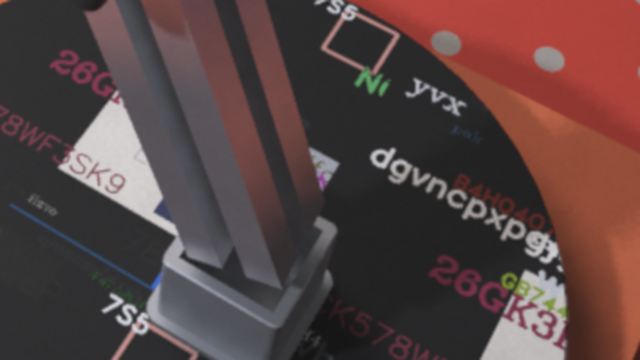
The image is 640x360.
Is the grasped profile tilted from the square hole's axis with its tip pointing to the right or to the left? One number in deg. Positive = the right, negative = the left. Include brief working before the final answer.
Tip at [256, 229]
50 mm back along its center line: [197, 65]
If it were straight, that would be at [290, 80]
The difference has a component of 93.8 px to the left
At about 6.01 px/mm, that's 93.8 / 6.01 = 15.6 mm
Its back end leans asin(15.6 / 50) = 18° that way, so its tip points to the right
Final answer: 18
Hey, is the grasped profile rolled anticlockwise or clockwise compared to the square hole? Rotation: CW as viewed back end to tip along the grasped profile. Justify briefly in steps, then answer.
Across its tip, its midline runs from [210, 214] to [303, 244]
Matched to the square hole, that would run from [212, 212] to [302, 247]
So it's rolled about 3° anticlockwise
Final answer: anticlockwise
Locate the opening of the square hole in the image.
[251, 243]
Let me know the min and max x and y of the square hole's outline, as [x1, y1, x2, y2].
[178, 179, 323, 312]
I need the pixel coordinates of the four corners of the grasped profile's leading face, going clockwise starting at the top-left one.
[232, 174], [325, 202], [281, 289], [187, 256]
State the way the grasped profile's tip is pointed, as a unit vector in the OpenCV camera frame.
[0.27, 0.70, 0.66]
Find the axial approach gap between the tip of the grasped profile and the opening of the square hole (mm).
5.8 mm
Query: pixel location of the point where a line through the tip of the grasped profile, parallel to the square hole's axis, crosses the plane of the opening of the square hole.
[253, 244]
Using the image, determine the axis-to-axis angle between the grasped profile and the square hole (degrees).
18°
